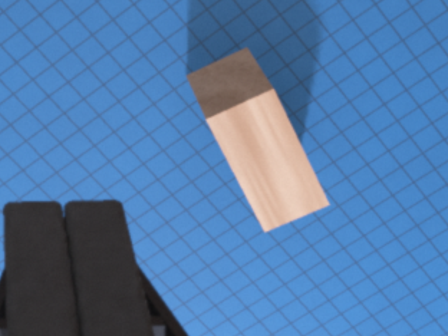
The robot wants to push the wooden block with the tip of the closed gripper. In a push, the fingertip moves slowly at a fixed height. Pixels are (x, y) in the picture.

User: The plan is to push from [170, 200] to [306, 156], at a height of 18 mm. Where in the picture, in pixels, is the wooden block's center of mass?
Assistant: [255, 138]

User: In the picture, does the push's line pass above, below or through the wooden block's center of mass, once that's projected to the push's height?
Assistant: Below it

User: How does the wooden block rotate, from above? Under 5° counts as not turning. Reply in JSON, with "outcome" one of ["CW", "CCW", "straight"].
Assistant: {"outcome": "CCW"}
